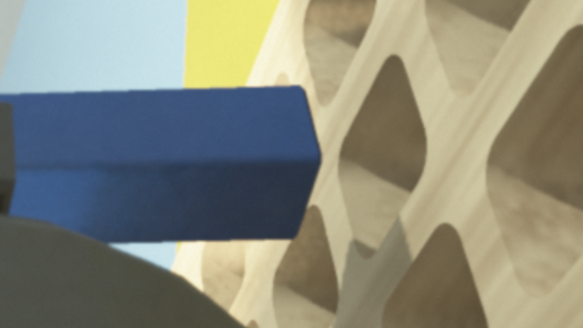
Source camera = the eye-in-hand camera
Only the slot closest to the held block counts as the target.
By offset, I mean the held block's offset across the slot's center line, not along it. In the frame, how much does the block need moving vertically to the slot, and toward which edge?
1.0 mm, toward the top edge
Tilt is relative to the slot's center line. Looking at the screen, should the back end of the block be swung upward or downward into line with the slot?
upward
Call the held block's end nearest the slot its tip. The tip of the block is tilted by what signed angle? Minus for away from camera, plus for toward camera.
+5.0°
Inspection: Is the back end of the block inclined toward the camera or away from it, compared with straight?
The back end is inclined 5.0° away from the camera.
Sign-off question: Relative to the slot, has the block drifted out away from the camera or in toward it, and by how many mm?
In toward the camera, 3.9 mm
